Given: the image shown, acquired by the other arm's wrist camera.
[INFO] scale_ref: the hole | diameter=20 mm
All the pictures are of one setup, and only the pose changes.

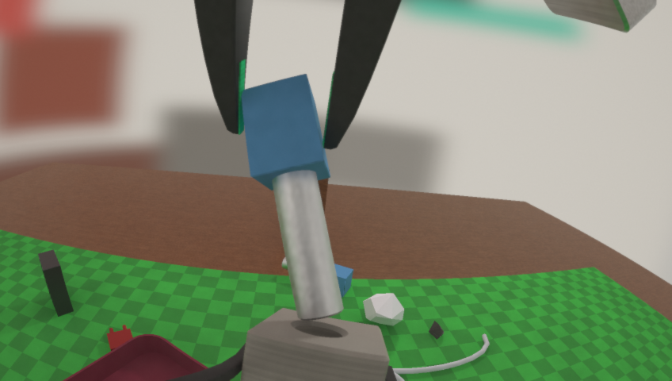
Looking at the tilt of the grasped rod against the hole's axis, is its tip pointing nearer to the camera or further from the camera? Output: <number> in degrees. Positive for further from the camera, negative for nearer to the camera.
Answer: -0.5

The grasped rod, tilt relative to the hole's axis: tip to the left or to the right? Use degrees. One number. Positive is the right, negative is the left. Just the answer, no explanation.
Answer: 21.7

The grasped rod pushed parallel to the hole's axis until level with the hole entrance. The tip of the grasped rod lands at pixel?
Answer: (319, 325)

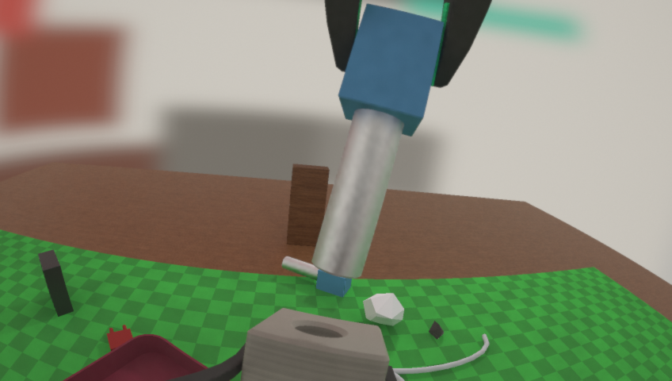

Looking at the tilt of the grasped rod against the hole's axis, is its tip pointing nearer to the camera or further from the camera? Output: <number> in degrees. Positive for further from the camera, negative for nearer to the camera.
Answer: 10.4

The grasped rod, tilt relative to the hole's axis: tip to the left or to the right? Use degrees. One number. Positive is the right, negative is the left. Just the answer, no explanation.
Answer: -6.1

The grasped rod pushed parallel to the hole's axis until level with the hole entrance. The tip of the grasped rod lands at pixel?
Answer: (324, 333)
